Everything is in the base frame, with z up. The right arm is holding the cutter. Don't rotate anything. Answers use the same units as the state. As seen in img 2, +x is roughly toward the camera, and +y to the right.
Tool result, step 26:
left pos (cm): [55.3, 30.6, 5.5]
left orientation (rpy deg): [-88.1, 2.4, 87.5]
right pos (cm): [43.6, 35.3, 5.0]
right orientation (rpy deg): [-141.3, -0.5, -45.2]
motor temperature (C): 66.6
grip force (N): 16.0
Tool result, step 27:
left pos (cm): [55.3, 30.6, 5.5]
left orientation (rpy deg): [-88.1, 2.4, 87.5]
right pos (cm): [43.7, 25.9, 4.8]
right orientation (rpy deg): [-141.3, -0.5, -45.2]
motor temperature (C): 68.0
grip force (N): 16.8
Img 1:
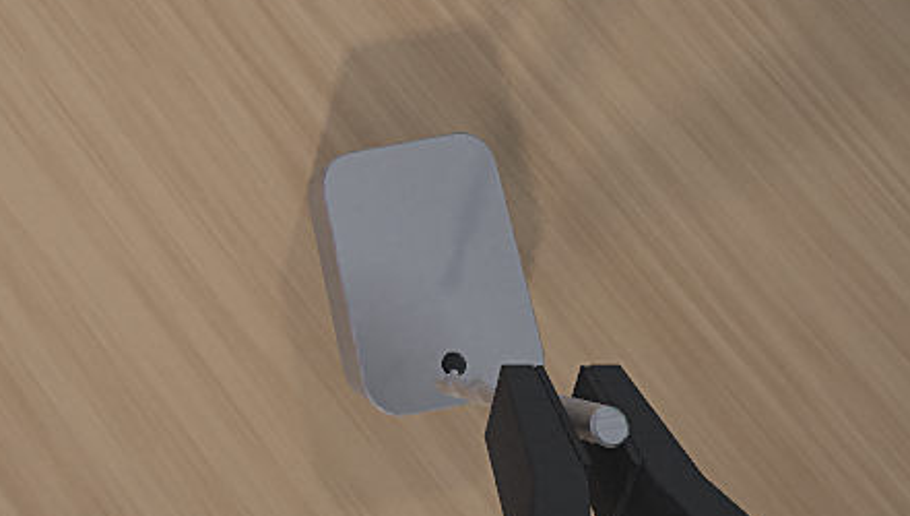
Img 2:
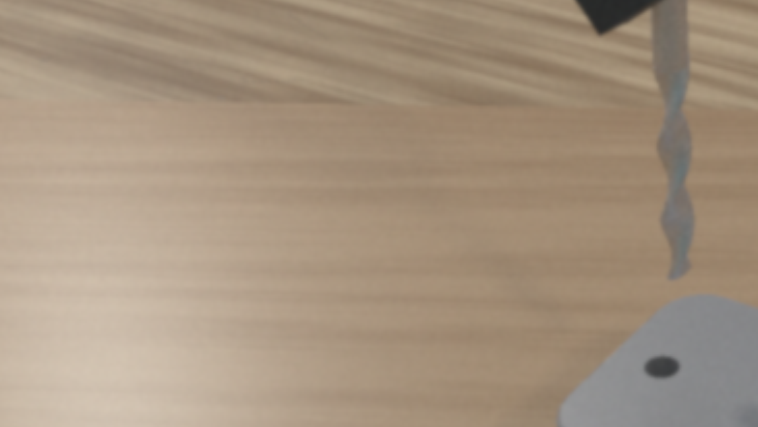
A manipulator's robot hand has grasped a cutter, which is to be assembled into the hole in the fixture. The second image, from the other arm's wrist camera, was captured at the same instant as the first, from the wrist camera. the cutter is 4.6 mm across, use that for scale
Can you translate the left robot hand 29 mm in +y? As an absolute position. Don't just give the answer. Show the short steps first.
Now at [55.3, 30.6, 5.5]
Move by [0.0, 2.9, 0.0]
x: 55.3 + 0.0 = 55.3
y: 30.6 + 2.9 = 33.5
z: 5.5 + 0.0 = 5.5
Answer: [55.3, 33.5, 5.5]
